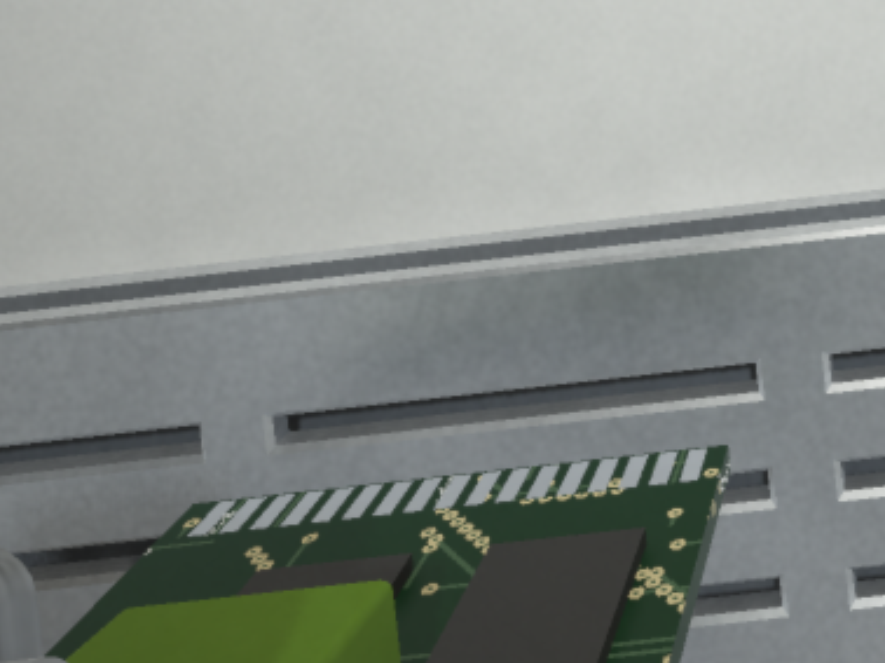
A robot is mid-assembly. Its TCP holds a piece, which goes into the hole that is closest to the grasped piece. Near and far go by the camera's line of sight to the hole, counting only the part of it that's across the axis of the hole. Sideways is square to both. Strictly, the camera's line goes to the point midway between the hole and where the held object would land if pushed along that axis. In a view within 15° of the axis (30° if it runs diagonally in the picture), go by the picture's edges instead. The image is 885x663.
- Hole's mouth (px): (513, 407)
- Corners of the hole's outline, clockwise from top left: (269, 419), (754, 365), (758, 395), (272, 449)
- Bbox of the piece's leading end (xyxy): [194, 442, 731, 525]
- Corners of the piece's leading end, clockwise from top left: (194, 501), (728, 442), (731, 466), (197, 525)
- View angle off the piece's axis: 35°
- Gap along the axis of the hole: 9.7 mm
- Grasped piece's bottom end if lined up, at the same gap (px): (465, 484)
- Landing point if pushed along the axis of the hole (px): (511, 407)
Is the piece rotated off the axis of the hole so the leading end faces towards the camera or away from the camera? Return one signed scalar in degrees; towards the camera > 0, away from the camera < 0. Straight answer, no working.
0
